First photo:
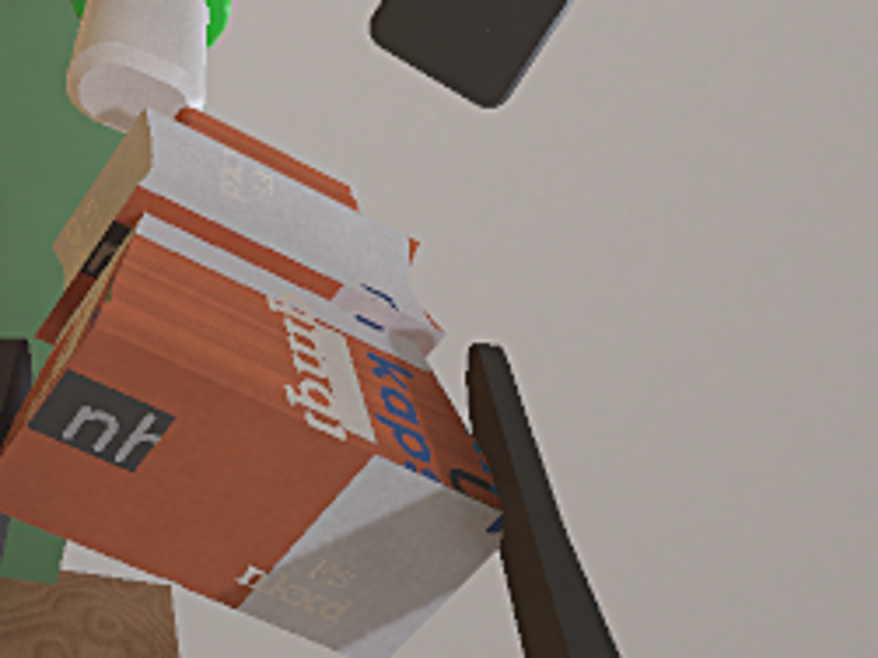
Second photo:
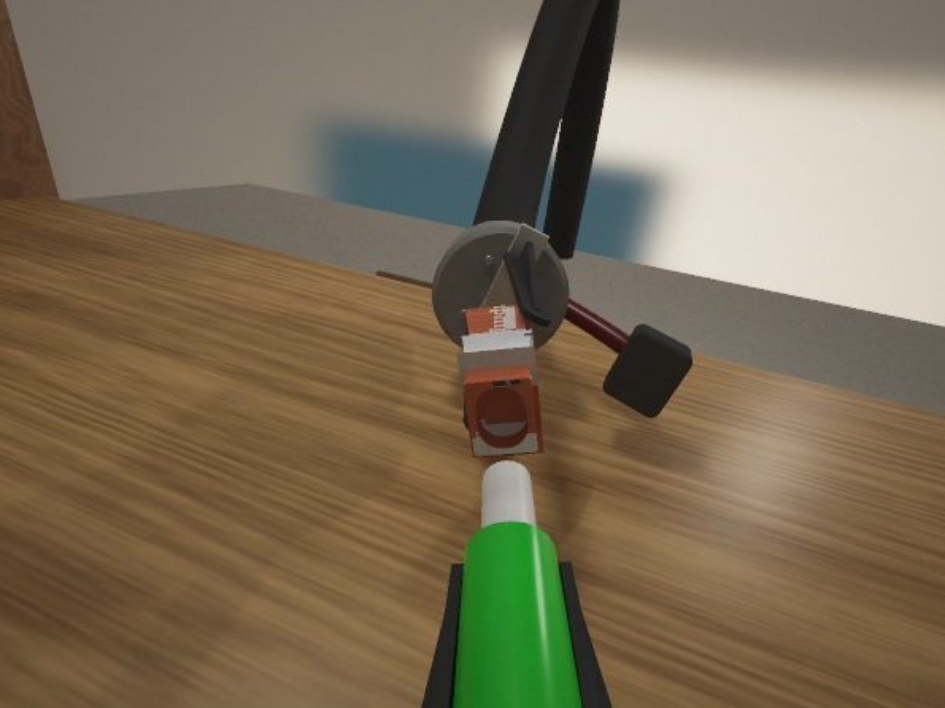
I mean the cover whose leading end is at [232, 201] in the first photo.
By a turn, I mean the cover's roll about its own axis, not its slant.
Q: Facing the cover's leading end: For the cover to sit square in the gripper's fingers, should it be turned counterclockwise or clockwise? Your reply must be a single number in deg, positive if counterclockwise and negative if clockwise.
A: -32
